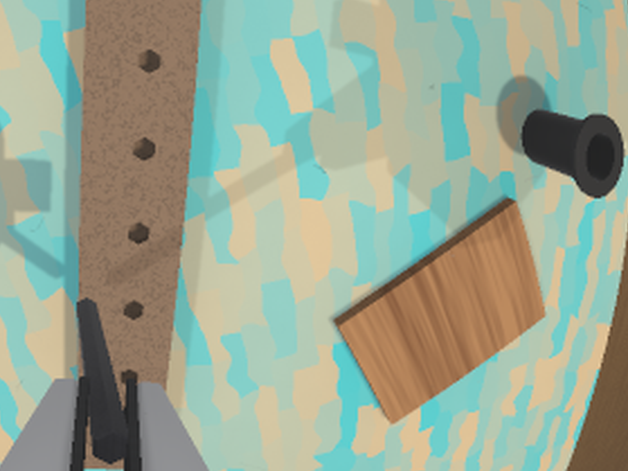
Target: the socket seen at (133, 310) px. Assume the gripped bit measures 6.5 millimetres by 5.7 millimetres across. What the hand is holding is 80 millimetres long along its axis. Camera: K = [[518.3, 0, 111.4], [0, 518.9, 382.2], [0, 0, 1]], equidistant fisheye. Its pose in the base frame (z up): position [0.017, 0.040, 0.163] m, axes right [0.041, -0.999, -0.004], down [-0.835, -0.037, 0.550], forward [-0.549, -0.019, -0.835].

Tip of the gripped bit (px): (86, 307)
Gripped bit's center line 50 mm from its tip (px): (98, 372)
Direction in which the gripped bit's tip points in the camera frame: [-0.09, -0.40, 0.91]
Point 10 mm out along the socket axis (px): (134, 324)
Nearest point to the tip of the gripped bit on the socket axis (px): (135, 326)
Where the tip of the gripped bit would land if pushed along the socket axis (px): (88, 292)
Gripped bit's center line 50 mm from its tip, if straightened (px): (75, 407)

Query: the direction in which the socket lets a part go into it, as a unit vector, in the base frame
[0.00, 0.00, -1.00]

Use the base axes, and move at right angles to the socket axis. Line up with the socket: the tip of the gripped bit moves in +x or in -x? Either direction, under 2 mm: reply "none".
-x

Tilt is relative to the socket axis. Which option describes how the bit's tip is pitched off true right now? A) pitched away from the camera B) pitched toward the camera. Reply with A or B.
A

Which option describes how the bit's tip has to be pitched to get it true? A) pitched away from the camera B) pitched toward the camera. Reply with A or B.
B

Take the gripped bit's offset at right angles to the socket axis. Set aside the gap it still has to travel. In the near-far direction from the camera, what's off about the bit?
It's too near the camera.

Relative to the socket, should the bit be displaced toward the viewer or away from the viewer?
Away from the viewer

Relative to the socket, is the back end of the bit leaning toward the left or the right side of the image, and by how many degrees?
Toward the right side, 6 degrees

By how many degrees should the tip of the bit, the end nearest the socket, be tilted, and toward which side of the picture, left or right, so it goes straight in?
6° to the right

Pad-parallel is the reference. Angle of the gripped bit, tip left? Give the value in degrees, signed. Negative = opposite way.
5

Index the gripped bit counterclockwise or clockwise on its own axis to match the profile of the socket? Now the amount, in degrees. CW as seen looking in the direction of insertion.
Unclear from this view: somewhere between 15 degrees clockwise and 14 degrees counterclockwise. I'd look again from closer, or from another side.

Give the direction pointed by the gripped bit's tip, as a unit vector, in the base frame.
[-0.17, 0.09, -0.98]
